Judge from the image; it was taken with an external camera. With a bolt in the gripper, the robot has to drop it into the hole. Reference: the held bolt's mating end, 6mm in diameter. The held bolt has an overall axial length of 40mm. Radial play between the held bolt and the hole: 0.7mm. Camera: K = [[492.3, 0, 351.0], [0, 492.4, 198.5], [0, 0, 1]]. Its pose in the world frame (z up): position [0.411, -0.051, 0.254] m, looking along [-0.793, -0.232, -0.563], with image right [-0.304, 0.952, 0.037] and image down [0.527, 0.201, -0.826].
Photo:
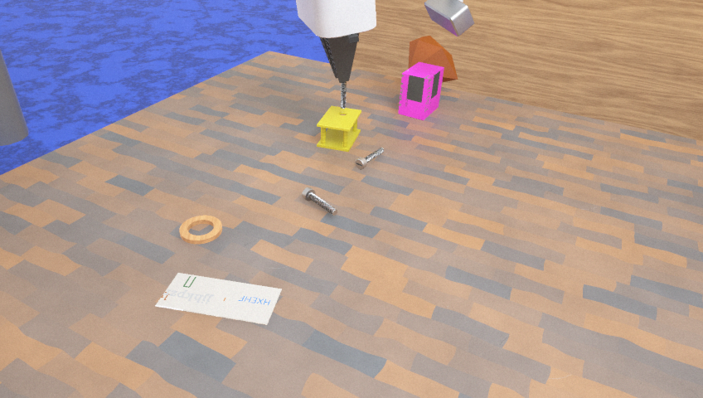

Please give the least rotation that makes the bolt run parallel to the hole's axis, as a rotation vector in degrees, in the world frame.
[0, 0, 0]
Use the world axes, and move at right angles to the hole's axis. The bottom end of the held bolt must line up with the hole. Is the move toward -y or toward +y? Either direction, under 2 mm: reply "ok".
ok
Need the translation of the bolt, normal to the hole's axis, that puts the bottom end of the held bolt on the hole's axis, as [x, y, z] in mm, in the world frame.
[-0.2, 0.0, 0.0]
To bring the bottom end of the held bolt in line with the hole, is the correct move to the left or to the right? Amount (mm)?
0.1 mm right
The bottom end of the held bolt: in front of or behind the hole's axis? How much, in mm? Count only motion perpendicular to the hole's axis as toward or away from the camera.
Can't tell exactly from this view: probably between 7.0 mm in front and 4.0 mm behind. A closer look or another angle would help.
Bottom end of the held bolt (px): x=343, y=107
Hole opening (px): x=342, y=113
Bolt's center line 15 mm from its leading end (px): x=343, y=94
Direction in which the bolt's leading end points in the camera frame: [-0.03, 0.82, 0.57]
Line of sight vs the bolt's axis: 66°
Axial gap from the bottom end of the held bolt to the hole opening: 6.9 mm
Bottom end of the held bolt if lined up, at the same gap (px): x=343, y=107
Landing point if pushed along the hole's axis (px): x=342, y=113
